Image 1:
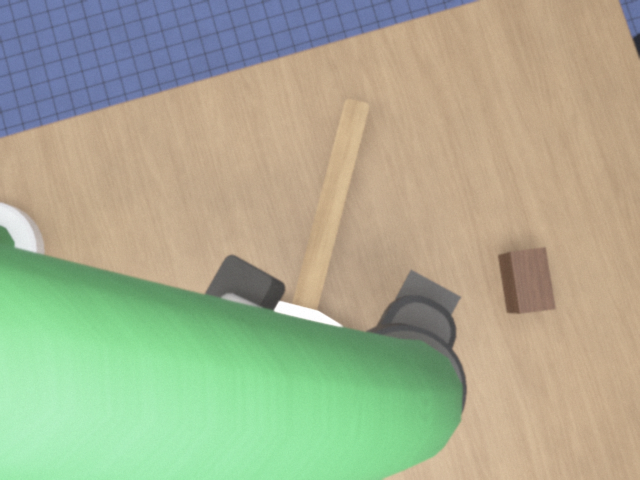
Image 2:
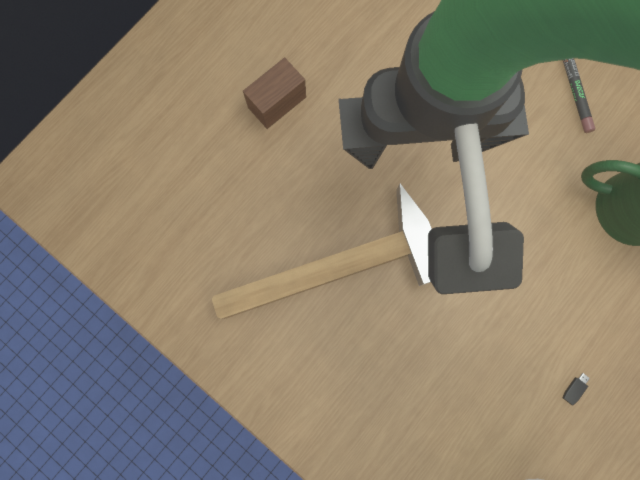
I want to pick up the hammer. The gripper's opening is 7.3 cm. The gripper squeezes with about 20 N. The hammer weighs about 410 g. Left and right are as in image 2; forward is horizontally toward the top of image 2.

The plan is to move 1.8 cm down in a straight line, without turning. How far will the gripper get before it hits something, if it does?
All the way
